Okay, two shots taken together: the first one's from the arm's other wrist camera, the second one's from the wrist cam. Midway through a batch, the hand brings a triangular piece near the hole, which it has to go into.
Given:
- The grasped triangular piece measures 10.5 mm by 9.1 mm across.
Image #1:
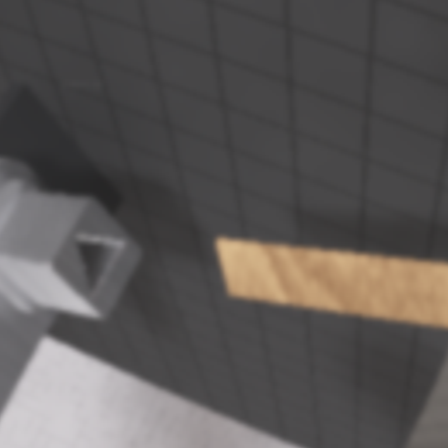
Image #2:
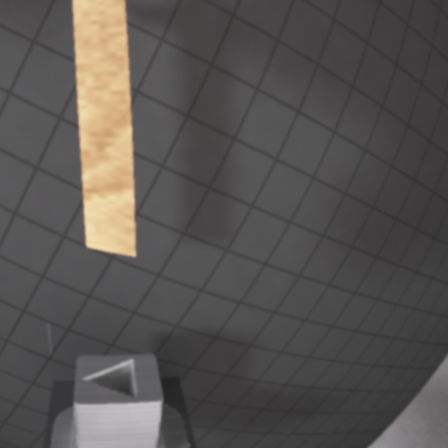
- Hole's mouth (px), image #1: (98, 259)
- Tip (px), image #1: (234, 259)
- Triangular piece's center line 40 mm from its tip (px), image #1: (429, 283)
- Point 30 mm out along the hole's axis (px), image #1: (209, 277)
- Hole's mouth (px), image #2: (117, 378)
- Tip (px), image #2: (117, 245)
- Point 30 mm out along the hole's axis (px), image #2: (117, 269)
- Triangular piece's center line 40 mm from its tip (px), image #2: (108, 37)
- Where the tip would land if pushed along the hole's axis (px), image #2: (117, 365)
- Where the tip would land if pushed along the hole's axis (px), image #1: (109, 241)
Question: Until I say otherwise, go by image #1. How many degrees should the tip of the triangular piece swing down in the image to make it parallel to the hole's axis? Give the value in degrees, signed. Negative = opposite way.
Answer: -1
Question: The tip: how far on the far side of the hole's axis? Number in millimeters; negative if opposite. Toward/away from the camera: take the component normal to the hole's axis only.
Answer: 2
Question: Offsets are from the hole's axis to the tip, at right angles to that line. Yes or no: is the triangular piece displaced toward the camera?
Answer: No
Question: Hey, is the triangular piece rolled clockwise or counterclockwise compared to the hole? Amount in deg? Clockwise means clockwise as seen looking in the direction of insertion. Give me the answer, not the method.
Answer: 0 deg
